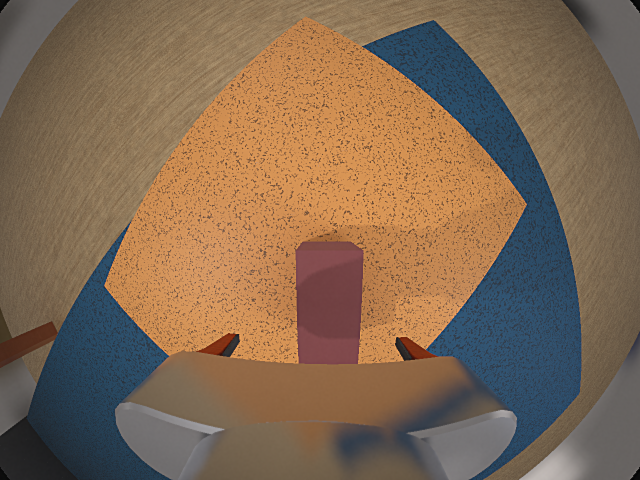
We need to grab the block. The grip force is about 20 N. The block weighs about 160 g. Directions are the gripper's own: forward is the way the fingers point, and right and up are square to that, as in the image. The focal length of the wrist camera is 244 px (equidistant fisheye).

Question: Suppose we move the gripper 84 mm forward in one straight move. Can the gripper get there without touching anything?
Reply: No.
